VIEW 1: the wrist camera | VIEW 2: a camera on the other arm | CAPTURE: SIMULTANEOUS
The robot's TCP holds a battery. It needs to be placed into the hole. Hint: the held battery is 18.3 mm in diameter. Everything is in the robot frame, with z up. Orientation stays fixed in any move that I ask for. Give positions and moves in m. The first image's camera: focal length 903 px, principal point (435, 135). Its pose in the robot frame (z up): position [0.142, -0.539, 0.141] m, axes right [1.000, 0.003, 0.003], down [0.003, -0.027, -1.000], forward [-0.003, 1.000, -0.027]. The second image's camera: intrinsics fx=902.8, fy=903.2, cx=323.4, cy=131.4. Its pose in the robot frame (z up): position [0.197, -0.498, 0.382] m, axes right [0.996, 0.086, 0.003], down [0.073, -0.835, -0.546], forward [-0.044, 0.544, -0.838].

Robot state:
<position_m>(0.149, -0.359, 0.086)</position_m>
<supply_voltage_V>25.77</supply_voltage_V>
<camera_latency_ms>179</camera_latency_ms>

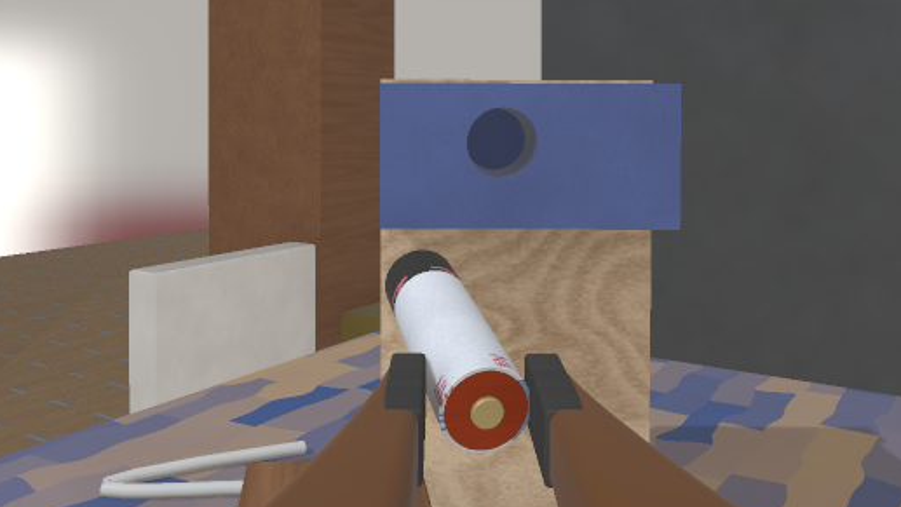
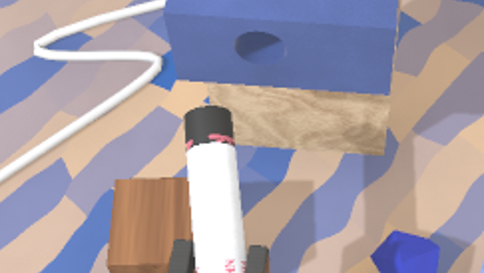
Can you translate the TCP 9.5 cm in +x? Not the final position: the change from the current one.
(0.095, 0.000, 0.000)
